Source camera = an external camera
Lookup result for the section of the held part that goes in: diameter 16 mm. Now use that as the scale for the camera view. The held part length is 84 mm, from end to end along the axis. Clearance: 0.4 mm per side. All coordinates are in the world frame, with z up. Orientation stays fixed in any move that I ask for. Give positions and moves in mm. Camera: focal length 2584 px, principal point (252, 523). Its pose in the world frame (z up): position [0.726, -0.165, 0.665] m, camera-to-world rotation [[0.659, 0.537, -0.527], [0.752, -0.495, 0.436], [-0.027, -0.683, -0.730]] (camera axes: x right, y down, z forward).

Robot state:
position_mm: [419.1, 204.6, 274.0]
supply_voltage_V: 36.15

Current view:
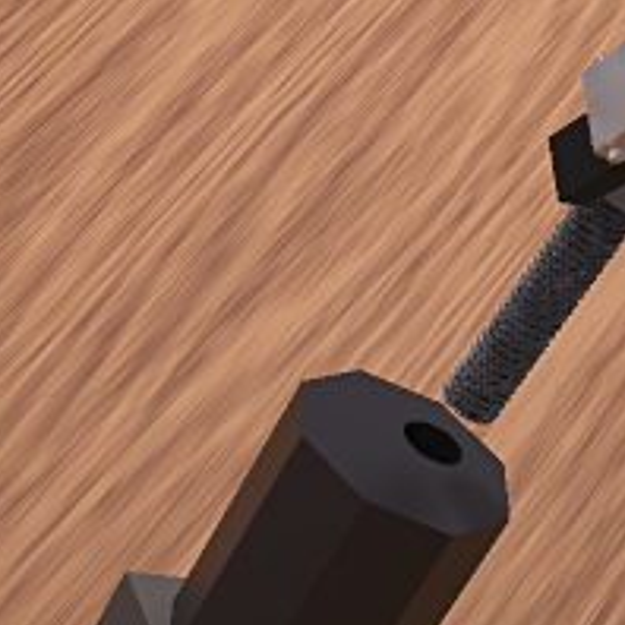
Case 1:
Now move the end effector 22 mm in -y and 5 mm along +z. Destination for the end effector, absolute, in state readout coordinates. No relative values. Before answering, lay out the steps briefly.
Now at [419.1, 204.6, 274.0]
Move by [0.0, -22.0, 5.0]
x: 419.1 + 0.0 = 419.1
y: 204.6 - 22.0 = 182.6
z: 274.0 + 5.0 = 279.0
Answer: [419.1, 182.6, 279.0]
